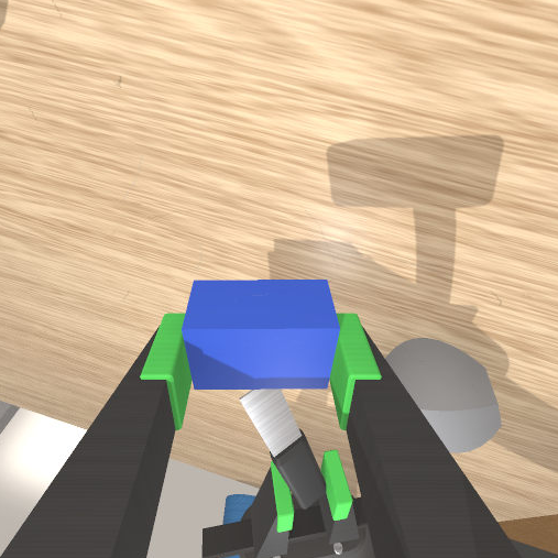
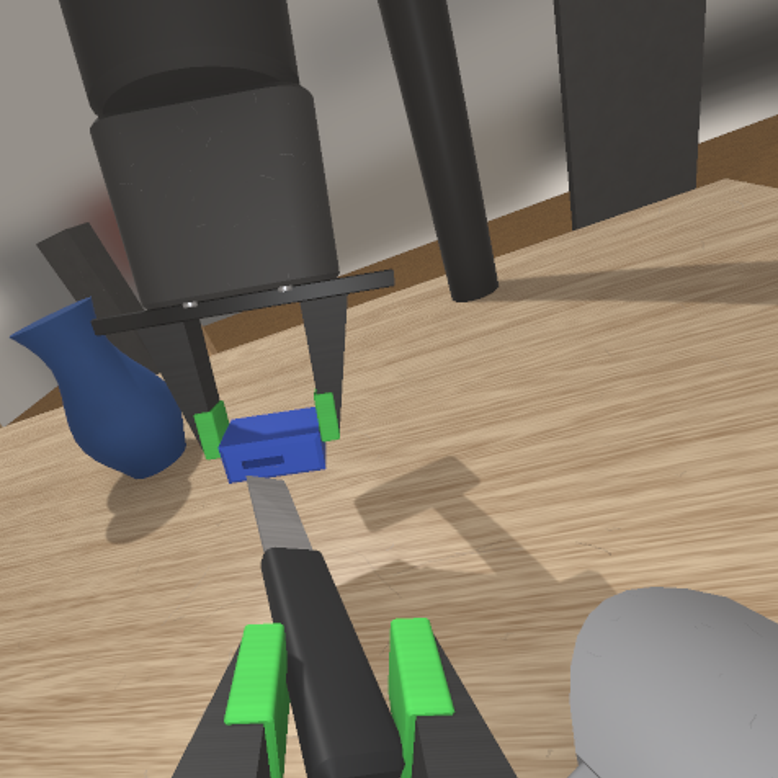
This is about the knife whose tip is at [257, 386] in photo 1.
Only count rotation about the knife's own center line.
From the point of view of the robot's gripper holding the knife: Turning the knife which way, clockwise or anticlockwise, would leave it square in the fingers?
Anticlockwise

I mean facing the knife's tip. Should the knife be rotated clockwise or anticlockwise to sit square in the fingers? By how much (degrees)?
18° clockwise

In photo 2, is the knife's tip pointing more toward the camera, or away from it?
Away

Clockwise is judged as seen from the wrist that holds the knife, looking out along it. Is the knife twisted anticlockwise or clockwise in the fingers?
Clockwise

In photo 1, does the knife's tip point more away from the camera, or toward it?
Toward
